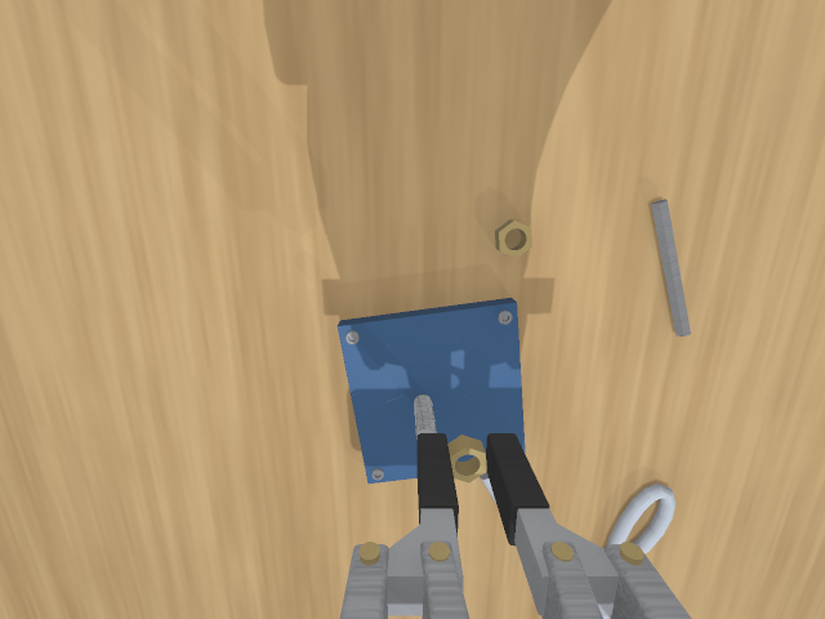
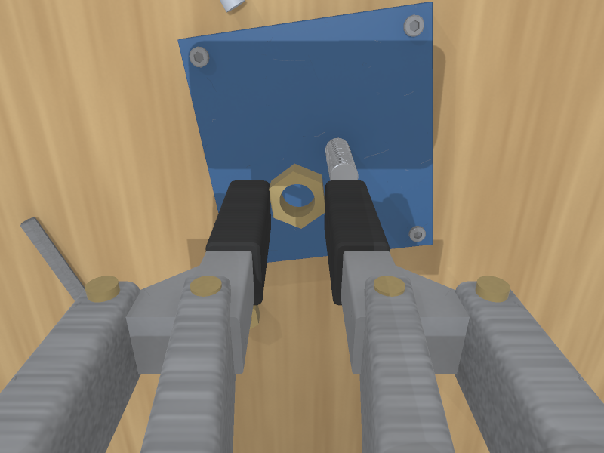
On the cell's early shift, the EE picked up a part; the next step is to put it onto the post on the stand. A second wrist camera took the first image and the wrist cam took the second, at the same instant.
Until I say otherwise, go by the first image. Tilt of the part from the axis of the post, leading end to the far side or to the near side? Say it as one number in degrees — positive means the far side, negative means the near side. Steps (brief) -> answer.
If it were straight, the part would be seen about 37° from end-on
It's seen about 40° from end-on
Its tail end leans 40 - 37 = 3° to the far side, so its leading end points to the near side
So: -3

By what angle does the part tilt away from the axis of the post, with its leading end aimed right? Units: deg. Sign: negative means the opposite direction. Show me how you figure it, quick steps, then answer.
Leading end at (463, 451)
10 mm back along its center line: (469, 472)
If it were straight, that would be at (468, 471)
The difference has a component of 0.9 px right
At about 3.09 px/mm, that's 0.9 / 3.09 = 0.3 mm
Its tail end leans asin(0.3 / 10) = 2° that way, so its leading end points left
So: -2

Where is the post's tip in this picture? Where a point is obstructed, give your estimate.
(426, 438)

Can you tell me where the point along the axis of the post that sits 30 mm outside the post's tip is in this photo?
(433, 498)

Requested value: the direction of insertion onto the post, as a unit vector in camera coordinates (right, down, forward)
[-0.01, -0.28, 0.96]

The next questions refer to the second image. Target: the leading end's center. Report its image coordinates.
(298, 191)

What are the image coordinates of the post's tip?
(344, 177)

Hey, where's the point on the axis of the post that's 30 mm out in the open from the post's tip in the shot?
(355, 225)

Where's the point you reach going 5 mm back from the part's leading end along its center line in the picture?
(297, 198)

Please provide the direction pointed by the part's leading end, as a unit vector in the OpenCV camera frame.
[0.05, -0.41, 0.91]

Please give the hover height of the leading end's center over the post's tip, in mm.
8.9 mm

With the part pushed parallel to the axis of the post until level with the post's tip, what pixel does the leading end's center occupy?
(298, 179)

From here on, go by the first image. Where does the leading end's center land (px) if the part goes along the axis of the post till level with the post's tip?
(459, 436)
